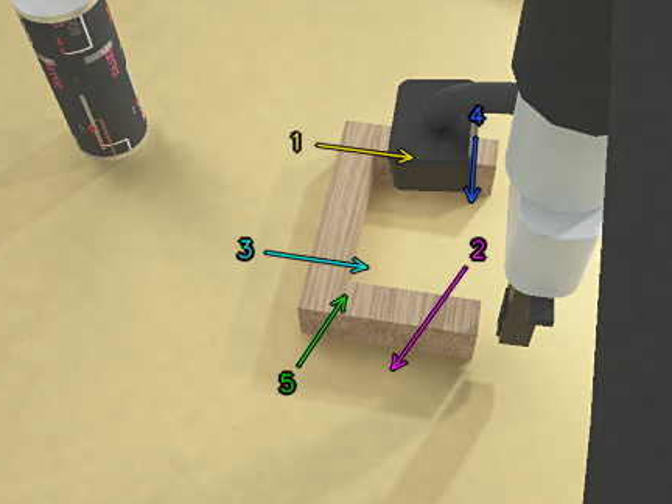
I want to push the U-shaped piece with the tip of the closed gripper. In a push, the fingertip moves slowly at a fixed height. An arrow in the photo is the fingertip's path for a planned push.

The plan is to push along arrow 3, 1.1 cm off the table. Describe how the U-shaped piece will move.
It slides, and turns counterclockwise by about 20° (seen from above).
